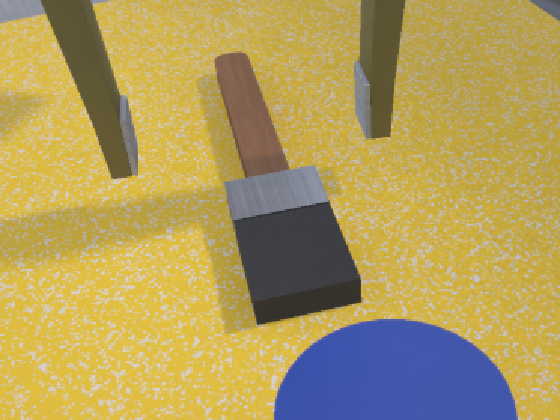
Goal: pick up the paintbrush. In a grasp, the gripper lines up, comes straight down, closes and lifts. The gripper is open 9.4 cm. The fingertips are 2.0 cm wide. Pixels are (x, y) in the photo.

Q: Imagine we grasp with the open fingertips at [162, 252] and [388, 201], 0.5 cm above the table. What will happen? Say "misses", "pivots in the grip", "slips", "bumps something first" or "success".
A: success
